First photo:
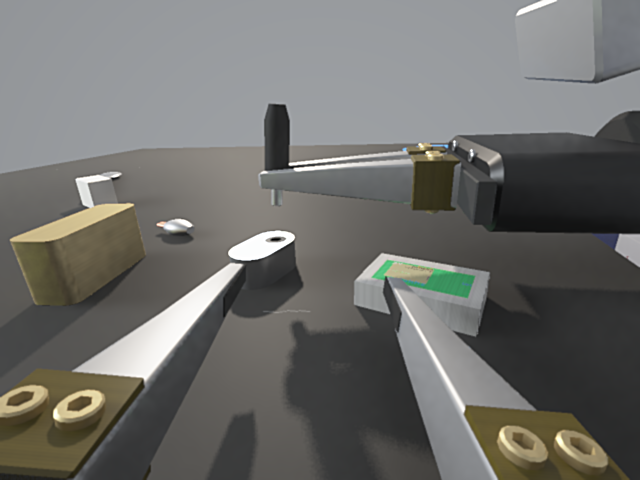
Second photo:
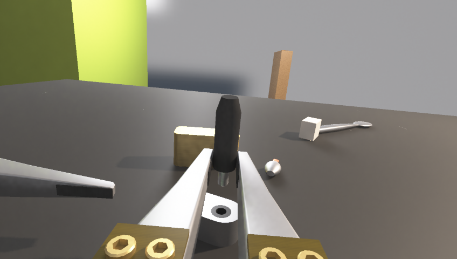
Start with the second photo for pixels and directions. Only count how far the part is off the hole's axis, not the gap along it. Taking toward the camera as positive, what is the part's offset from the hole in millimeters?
2 mm
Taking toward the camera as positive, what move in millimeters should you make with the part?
-2 mm
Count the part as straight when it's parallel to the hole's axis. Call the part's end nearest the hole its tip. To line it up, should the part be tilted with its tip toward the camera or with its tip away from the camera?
Tilt it 5° with its tip toward the camera.
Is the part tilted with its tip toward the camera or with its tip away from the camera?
It's tilted 5° with its tip away from the camera.
